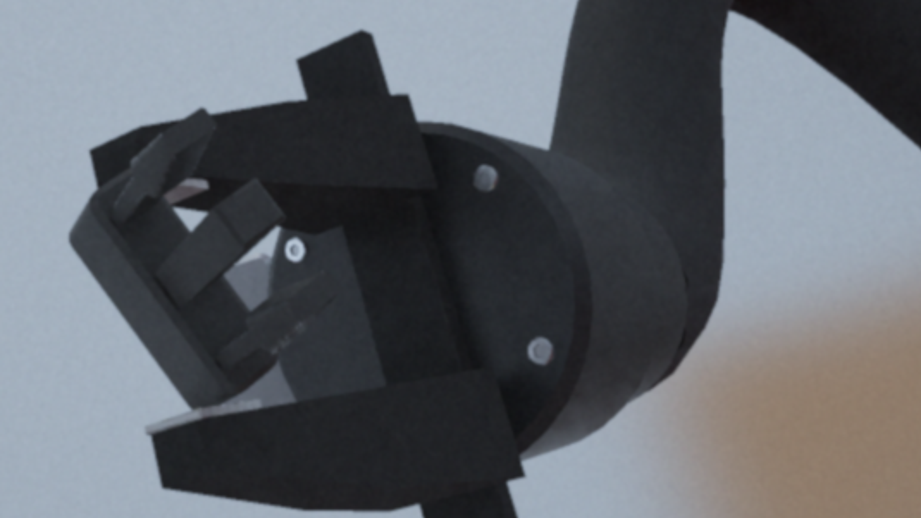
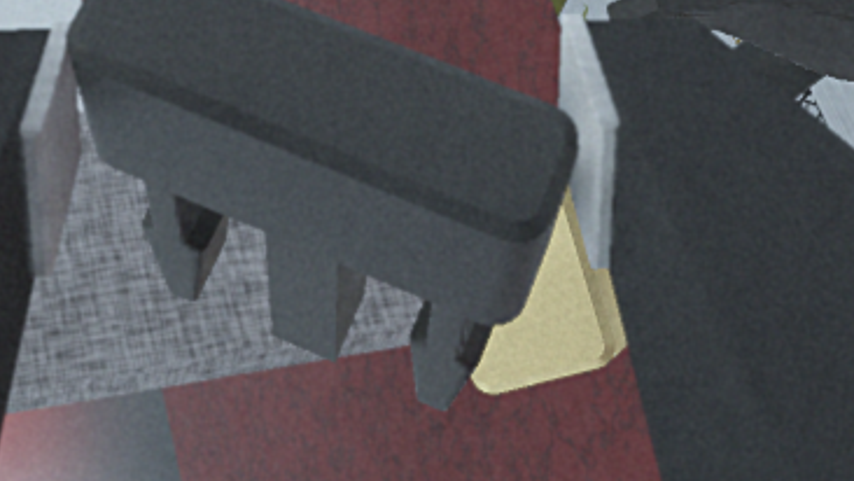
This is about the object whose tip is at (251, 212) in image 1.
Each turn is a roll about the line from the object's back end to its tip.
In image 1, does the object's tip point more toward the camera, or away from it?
Toward

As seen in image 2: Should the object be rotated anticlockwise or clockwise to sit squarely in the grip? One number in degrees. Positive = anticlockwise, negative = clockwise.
25

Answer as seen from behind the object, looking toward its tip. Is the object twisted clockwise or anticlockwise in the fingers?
Clockwise
